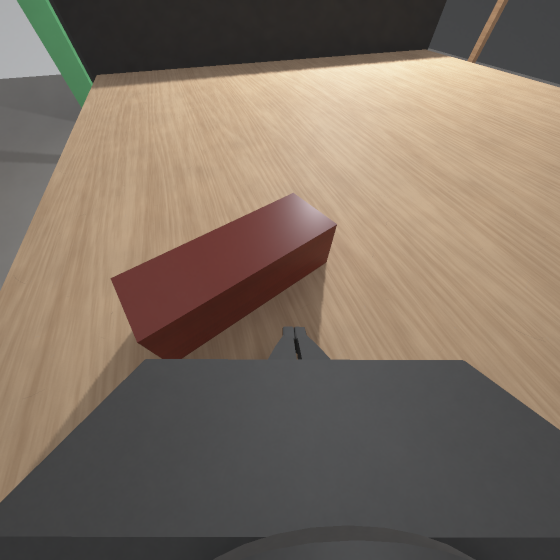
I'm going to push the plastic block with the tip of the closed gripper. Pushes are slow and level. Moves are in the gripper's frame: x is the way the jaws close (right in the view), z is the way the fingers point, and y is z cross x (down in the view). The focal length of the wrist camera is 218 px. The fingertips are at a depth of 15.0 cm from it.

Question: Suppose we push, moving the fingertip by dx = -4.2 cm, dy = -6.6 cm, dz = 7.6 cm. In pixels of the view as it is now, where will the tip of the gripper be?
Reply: (245, 232)

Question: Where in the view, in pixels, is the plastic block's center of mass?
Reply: (239, 268)

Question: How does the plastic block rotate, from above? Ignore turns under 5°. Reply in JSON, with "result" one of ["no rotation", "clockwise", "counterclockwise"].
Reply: {"result": "counterclockwise"}
